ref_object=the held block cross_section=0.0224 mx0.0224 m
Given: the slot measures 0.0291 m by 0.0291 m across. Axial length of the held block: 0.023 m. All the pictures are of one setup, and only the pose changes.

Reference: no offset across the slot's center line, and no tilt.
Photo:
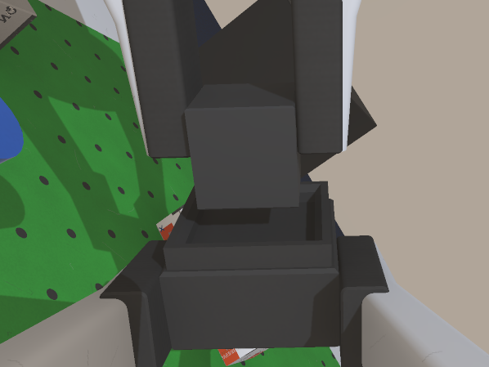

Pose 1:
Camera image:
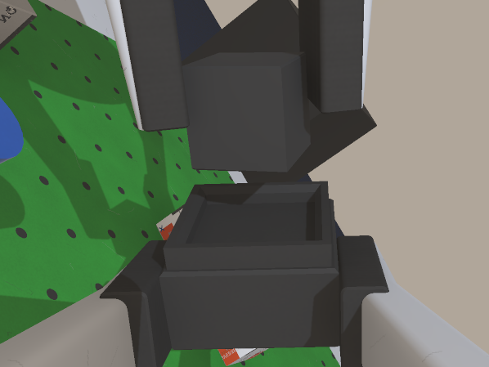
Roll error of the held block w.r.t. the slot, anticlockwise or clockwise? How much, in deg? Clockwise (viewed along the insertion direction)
clockwise, 12.8°
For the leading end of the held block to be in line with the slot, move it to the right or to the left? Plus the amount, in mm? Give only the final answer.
left, 1 mm
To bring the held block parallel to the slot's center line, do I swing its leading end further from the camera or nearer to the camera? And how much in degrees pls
further, 2.6°
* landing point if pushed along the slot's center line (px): [258, 203]
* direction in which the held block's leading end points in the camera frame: [0.04, 0.90, 0.43]

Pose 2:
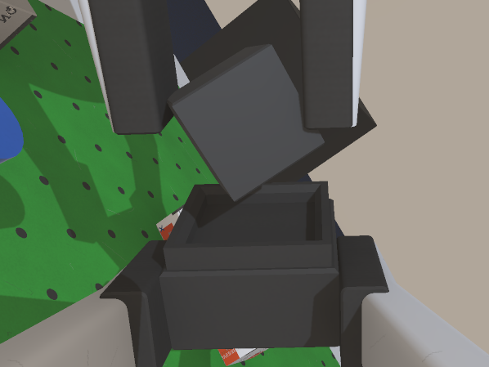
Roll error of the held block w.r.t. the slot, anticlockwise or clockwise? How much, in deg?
anticlockwise, 20.9°
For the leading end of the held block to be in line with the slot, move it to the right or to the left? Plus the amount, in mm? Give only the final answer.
left, 4 mm
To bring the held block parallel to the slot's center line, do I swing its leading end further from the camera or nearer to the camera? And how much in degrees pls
further, 3.9°
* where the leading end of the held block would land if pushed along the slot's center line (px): [271, 219]
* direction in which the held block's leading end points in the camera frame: [0.47, 0.78, 0.40]

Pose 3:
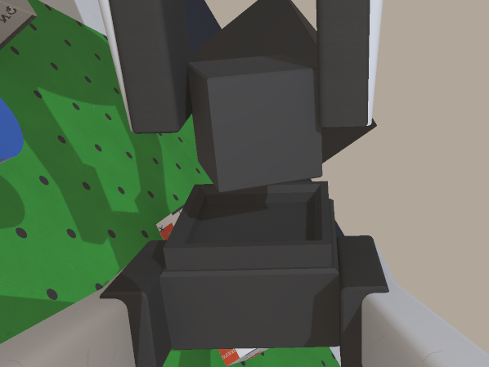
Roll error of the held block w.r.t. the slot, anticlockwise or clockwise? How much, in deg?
anticlockwise, 21.4°
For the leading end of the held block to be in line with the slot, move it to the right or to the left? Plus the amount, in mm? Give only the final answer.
left, 1 mm
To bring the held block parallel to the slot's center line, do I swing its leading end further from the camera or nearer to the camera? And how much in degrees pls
further, 1.9°
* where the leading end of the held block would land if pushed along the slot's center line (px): [261, 220]
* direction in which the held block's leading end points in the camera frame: [0.03, 0.90, 0.44]

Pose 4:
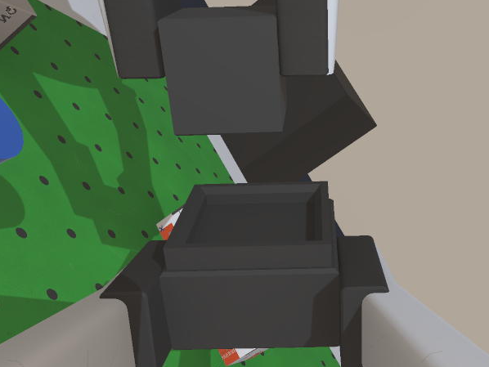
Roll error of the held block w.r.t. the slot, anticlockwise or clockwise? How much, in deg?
0.0°
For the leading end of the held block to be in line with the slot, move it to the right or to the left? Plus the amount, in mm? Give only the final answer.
right, 3 mm
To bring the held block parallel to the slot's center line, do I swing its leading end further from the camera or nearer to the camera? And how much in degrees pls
further, 0.3°
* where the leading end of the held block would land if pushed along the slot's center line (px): [243, 211]
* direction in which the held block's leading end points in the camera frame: [0.03, 0.89, 0.46]

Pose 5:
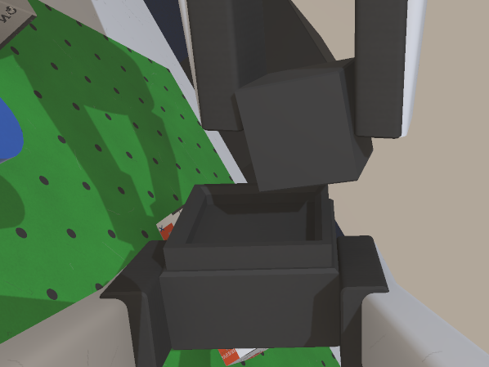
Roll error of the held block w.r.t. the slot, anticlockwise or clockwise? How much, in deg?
clockwise, 13.3°
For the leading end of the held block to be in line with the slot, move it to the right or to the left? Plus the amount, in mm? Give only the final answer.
left, 16 mm
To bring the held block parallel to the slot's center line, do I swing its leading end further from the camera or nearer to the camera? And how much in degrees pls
further, 6.1°
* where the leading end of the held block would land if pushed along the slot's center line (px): [320, 210]
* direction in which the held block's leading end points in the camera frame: [0.20, 0.91, 0.37]

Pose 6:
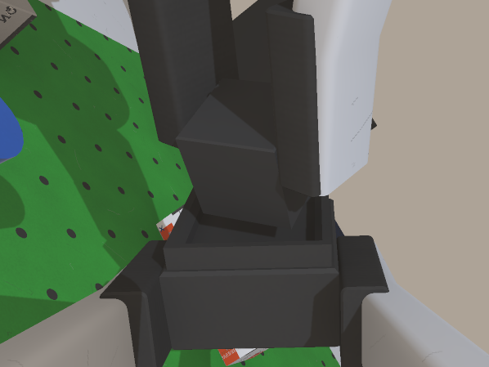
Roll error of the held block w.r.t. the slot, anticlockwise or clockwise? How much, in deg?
clockwise, 21.2°
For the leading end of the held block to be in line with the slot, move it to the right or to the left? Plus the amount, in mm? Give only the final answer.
left, 3 mm
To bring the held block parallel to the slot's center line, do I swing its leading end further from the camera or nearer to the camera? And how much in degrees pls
nearer, 19.4°
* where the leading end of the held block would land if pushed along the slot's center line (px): [266, 208]
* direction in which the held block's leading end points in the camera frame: [0.12, 0.66, 0.74]

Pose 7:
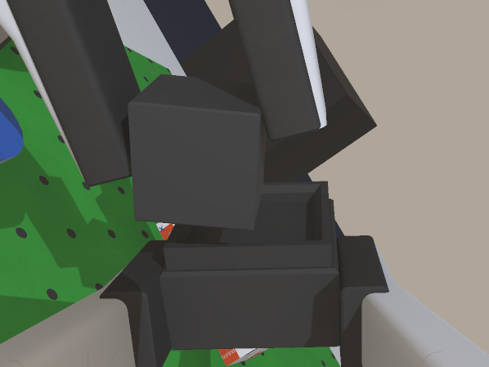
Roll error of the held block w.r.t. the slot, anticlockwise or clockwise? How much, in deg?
0.0°
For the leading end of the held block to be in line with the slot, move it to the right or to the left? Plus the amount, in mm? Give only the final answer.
right, 11 mm
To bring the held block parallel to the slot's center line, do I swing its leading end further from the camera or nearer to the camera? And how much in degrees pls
nearer, 1.6°
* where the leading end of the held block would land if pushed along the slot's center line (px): [210, 247]
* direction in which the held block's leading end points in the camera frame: [-0.10, 0.88, 0.47]
